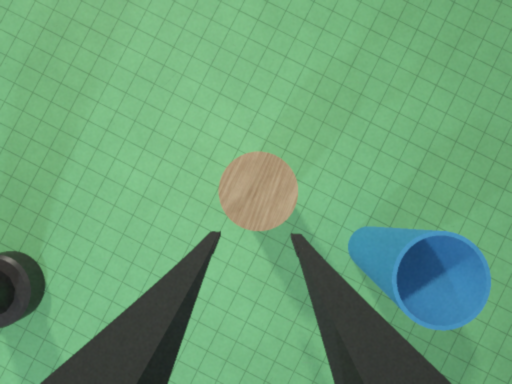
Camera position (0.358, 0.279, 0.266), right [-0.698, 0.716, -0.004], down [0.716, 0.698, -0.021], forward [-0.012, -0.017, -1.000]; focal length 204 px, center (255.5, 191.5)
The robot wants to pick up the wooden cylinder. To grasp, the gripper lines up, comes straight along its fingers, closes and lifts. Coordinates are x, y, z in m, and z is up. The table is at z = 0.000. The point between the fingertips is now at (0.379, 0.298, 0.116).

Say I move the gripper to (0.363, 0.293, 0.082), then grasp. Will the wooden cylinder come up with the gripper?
No

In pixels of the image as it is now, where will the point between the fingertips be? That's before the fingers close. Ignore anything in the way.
(264, 210)

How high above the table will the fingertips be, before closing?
0.082 m

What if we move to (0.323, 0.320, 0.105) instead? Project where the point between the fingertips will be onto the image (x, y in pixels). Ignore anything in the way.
(326, 201)

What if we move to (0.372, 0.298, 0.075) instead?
(261, 221)

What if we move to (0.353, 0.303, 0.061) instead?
(277, 208)

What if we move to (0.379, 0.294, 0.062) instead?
(253, 221)

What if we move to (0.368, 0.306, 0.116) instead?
(273, 231)

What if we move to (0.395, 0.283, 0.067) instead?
(233, 226)

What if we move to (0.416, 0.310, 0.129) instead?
(229, 291)

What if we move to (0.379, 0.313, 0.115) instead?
(271, 249)
